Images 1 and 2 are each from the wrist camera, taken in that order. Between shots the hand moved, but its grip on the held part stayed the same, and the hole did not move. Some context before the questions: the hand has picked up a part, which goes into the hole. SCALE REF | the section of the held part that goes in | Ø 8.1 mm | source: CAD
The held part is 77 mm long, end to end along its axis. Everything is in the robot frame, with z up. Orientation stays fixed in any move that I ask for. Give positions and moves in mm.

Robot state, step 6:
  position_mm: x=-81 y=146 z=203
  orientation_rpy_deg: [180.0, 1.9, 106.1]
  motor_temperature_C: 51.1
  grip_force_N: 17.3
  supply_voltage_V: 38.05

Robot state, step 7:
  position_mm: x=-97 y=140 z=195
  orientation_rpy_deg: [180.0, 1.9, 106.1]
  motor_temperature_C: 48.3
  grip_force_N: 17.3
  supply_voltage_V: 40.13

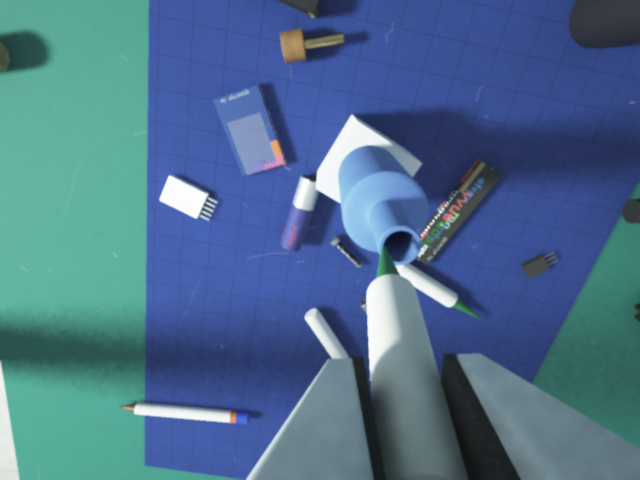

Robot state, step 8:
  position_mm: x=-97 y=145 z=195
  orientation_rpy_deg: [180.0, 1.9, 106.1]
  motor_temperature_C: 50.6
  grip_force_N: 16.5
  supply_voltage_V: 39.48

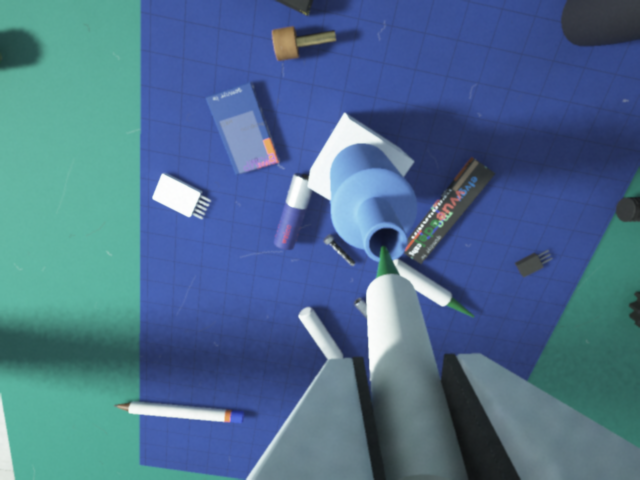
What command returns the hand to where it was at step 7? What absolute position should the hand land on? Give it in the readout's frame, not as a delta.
x=-97 y=140 z=195
